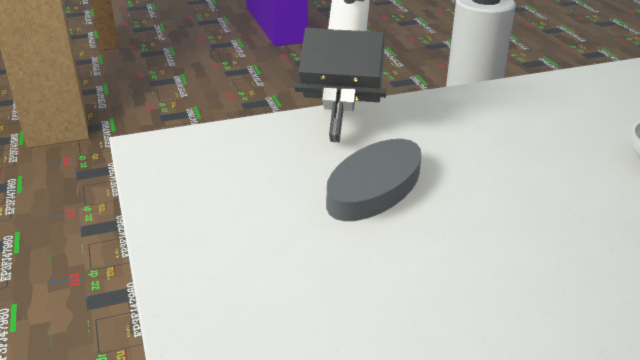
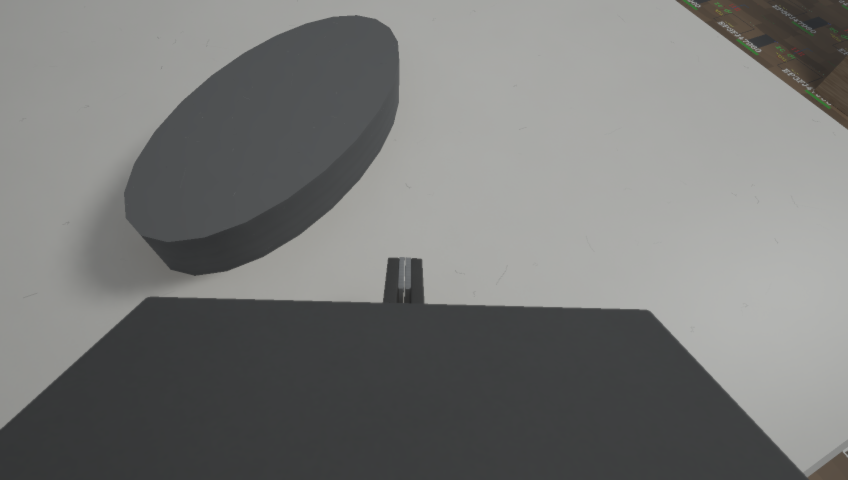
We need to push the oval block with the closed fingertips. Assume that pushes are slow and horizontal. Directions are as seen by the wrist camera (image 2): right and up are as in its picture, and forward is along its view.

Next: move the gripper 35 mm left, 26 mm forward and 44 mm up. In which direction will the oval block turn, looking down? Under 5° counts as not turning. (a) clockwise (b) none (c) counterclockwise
b

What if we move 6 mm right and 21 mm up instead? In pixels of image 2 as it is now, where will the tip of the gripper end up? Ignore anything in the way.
(424, 218)
